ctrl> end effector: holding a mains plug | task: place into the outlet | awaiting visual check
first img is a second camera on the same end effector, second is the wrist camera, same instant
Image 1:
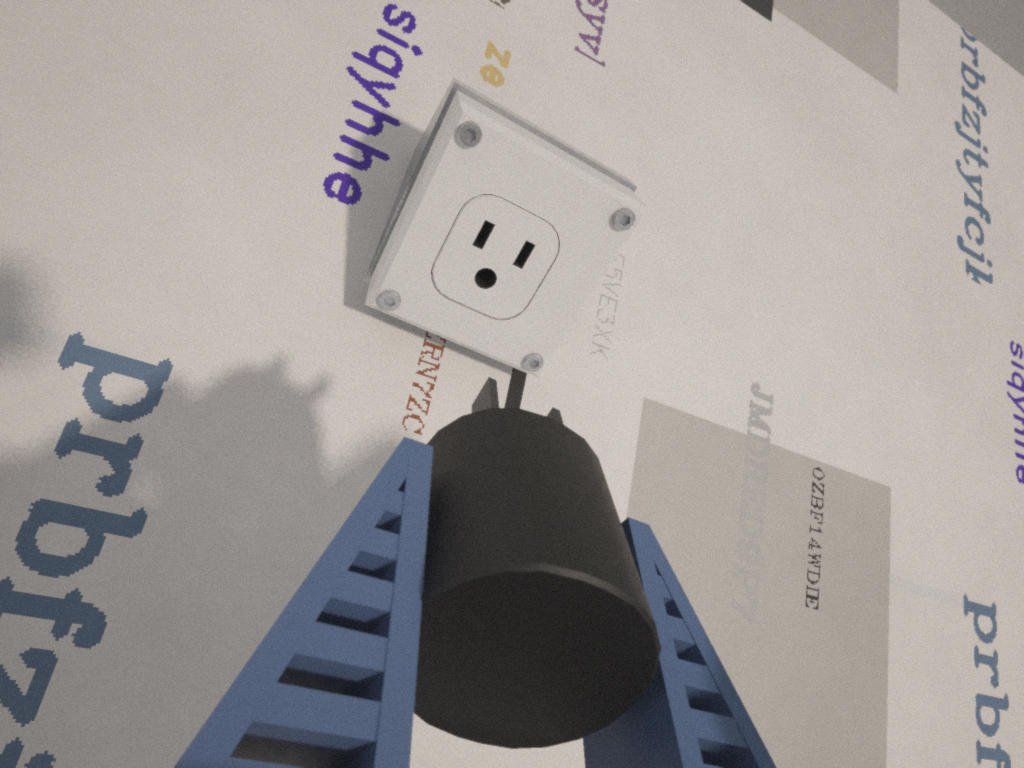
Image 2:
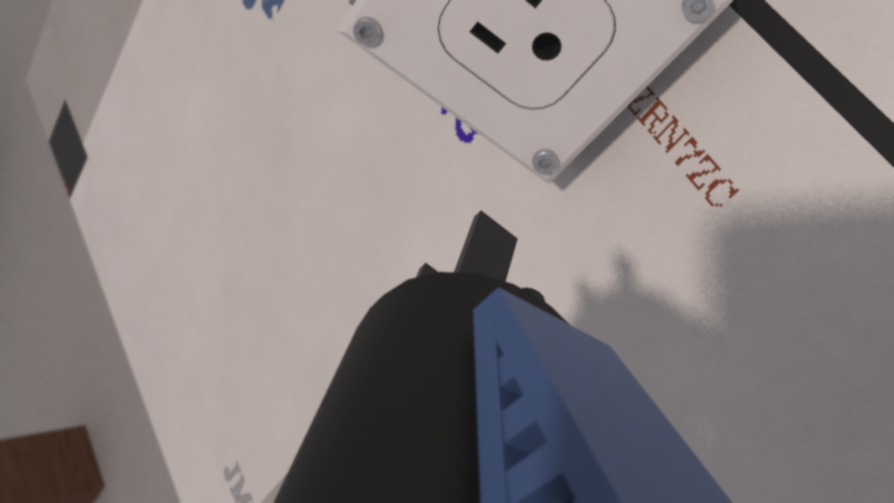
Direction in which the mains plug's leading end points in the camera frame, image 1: [-0.07, -0.45, 0.89]

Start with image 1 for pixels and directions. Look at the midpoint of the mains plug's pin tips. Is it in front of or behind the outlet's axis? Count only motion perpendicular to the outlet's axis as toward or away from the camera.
Behind

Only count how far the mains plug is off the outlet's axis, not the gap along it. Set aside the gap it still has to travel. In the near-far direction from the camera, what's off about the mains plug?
It's too far from the camera.
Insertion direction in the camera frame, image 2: [0.14, -0.59, 0.79]
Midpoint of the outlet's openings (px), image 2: (525, 29)
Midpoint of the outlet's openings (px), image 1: (495, 260)
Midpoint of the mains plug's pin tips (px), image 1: (501, 429)
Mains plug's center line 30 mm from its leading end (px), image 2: (444, 447)
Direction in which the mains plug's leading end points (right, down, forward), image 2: [0.24, -0.60, 0.76]

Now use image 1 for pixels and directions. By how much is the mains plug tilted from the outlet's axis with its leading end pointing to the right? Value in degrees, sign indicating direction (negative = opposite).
1

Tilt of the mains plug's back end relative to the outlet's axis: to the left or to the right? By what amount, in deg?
Left, 1 deg

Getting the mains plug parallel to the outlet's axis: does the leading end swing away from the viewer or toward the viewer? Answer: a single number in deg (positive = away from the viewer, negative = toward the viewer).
-5

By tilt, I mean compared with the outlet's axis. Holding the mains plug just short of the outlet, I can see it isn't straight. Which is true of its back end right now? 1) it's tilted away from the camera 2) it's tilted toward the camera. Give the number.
2
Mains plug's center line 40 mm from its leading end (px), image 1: (519, 600)
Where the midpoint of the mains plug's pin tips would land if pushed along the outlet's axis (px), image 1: (476, 268)
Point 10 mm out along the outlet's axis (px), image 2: (522, 48)
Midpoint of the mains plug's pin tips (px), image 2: (496, 273)
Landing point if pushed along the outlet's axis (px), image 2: (529, 54)

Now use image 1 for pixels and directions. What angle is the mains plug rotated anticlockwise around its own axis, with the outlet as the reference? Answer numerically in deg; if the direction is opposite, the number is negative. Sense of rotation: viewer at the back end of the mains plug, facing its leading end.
-1
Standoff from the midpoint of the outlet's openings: 0.076 m

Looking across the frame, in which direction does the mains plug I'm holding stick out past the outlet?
To the left.

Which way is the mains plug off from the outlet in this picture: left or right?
left
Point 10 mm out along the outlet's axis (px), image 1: (498, 274)

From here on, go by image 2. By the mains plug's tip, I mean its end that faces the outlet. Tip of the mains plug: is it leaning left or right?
Right.
